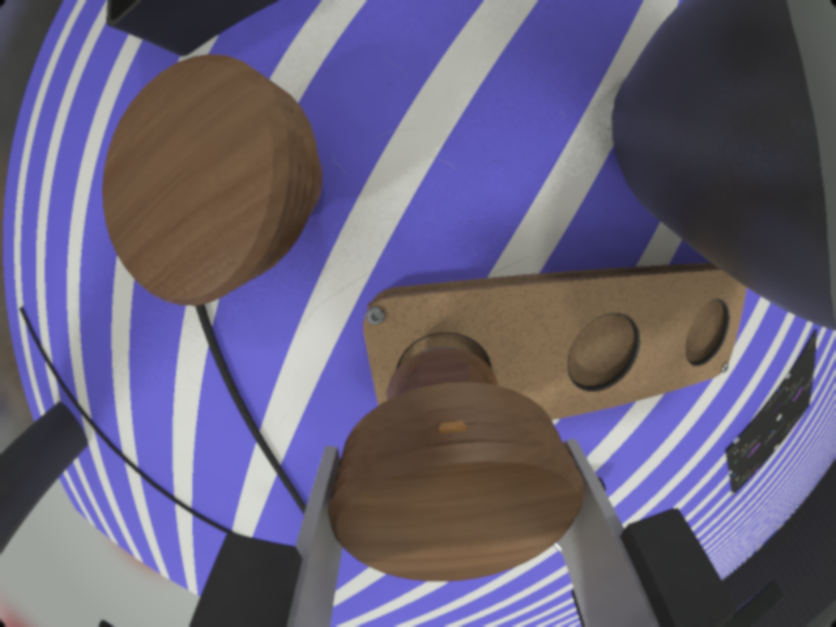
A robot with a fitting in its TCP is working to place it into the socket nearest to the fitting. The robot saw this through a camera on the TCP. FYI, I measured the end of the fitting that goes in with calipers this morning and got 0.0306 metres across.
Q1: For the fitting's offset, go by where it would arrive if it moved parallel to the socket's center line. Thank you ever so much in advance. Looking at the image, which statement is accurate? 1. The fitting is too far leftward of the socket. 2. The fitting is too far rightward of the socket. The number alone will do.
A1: 1
